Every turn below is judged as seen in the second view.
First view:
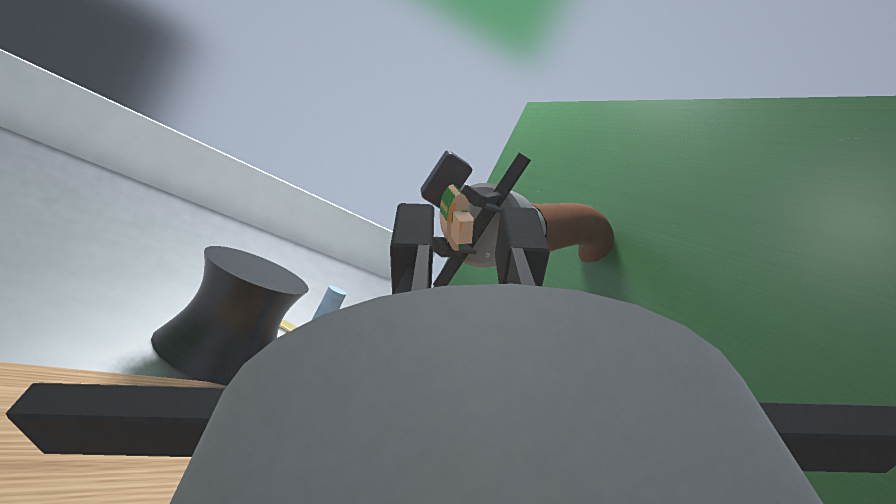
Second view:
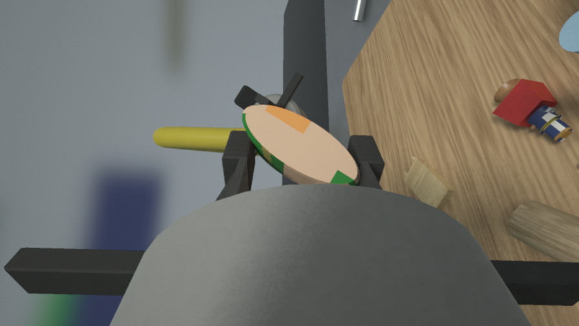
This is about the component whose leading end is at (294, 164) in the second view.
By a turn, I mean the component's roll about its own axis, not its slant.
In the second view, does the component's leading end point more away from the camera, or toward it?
away
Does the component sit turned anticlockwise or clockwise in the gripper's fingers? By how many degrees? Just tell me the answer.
clockwise, 30.4 deg
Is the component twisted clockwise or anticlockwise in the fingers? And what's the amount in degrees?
clockwise, 30.4 deg
